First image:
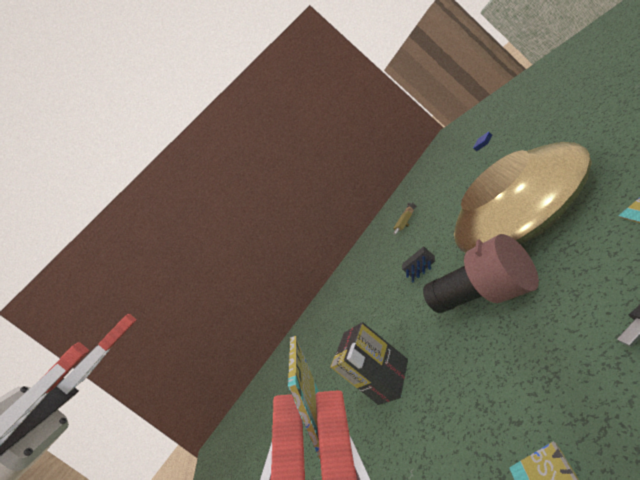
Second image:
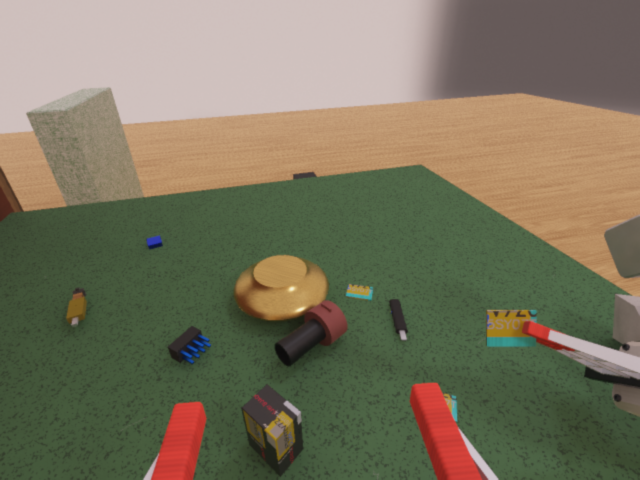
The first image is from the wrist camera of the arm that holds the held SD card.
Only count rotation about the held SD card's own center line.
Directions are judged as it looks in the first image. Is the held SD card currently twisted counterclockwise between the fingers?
Yes

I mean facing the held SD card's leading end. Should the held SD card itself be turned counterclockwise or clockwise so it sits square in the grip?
Counterclockwise
